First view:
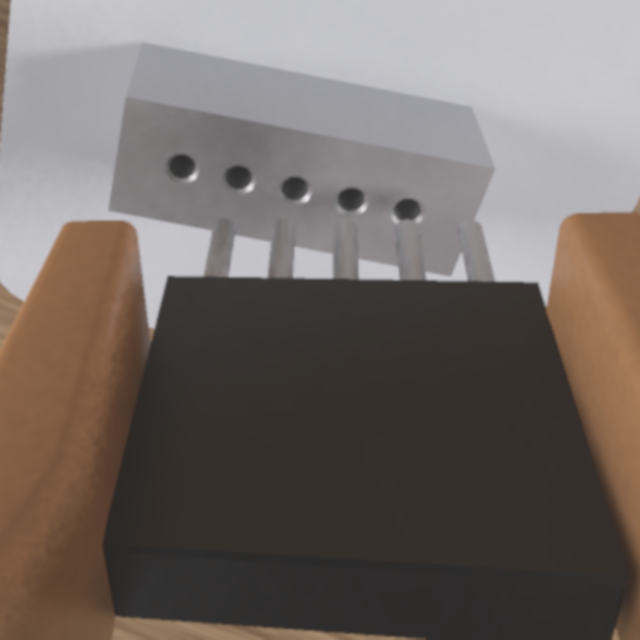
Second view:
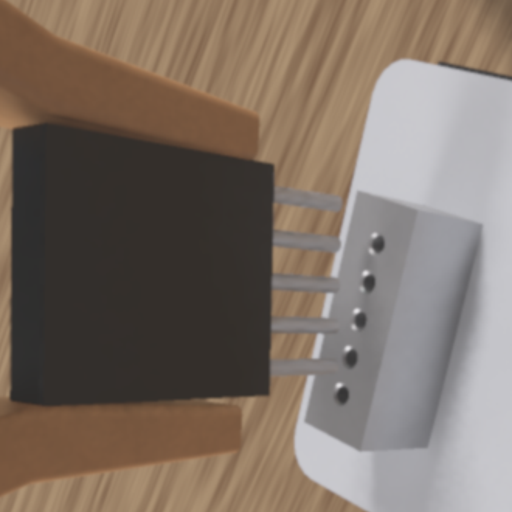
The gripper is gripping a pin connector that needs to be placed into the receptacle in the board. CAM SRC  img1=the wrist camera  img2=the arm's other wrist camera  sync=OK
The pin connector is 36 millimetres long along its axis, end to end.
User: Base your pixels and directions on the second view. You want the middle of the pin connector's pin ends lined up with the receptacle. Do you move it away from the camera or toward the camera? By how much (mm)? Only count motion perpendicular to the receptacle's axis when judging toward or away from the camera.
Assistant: away, 0.8 mm

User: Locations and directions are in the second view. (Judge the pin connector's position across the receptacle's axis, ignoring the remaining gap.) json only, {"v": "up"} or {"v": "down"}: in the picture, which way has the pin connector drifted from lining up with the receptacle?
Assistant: {"v": "up"}

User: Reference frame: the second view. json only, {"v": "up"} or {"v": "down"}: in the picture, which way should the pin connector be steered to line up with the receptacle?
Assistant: {"v": "down"}

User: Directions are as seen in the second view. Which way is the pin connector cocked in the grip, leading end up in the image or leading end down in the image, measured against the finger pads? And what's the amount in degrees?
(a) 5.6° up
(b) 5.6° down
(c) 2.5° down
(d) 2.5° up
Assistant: d

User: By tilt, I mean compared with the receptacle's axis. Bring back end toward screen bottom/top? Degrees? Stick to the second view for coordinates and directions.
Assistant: Toward screen top, 2.5°

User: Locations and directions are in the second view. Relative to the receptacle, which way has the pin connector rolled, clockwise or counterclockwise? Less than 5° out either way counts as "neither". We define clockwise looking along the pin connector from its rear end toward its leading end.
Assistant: counterclockwise

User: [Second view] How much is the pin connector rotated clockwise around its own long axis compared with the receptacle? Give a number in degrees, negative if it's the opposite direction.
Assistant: -14.1
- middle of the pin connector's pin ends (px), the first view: [344, 229]
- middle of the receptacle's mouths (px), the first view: [295, 190]
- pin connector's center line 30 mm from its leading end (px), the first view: [351, 514]
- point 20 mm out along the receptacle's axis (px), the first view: [298, 337]
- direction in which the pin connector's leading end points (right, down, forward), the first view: [0.13, -0.53, 0.84]
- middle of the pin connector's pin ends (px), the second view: [335, 285]
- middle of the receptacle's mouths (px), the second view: [358, 320]
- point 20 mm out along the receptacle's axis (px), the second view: [217, 308]
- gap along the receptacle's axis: 4.9 mm
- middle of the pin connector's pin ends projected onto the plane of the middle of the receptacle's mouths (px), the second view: [365, 289]
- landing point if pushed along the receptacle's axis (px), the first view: [341, 198]

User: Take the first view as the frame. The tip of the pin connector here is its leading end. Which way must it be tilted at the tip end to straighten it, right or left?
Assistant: left
